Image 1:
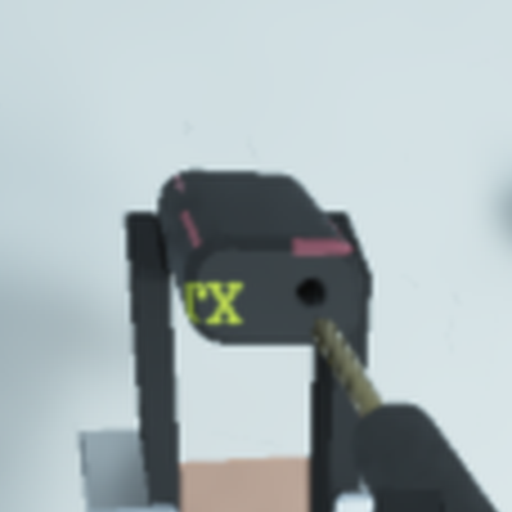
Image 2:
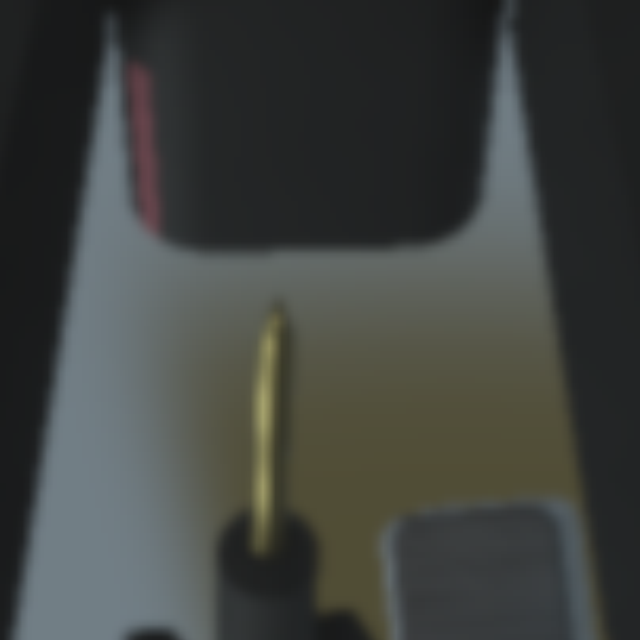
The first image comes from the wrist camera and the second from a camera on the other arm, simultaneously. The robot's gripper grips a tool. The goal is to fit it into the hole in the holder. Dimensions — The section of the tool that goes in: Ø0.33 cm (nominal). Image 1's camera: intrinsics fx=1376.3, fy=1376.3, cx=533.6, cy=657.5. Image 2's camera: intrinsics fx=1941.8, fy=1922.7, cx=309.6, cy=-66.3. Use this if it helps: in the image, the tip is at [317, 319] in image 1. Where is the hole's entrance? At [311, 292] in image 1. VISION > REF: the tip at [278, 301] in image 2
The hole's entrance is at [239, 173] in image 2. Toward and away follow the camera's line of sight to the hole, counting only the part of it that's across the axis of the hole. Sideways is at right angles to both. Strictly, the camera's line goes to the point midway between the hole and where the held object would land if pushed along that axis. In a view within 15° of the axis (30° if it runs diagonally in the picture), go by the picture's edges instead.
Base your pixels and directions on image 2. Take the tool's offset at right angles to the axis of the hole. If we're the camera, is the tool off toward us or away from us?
away from us
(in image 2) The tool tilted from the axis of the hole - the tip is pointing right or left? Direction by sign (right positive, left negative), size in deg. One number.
+1
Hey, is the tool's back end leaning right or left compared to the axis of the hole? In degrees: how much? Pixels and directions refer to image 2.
left, 1 deg
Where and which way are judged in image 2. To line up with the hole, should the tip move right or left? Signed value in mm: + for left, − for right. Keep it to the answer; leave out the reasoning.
+2.9
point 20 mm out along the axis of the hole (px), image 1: [337, 335]
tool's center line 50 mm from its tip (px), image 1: [414, 476]
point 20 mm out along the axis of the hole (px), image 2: [243, 322]
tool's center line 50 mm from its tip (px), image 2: [266, 591]
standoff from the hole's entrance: 20.6 mm
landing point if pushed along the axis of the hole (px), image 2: [277, 147]
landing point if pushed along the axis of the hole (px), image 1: [291, 275]
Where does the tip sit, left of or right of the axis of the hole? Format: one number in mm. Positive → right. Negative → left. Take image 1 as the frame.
-1.2
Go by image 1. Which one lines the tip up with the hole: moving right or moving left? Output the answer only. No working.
right
